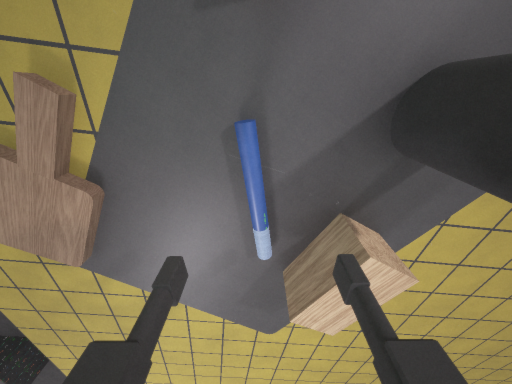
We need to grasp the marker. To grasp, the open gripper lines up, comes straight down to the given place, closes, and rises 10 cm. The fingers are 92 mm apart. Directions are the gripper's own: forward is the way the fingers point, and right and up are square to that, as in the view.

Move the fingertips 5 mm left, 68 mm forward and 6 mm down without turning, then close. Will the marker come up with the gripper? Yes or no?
Yes

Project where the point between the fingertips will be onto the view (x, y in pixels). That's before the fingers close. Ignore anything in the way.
(253, 210)

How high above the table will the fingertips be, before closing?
7 mm

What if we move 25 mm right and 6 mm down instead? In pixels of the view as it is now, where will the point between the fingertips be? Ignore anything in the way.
(298, 271)

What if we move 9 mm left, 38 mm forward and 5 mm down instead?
(248, 231)

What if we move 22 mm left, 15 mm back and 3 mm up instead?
(219, 285)

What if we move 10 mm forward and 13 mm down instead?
(259, 266)
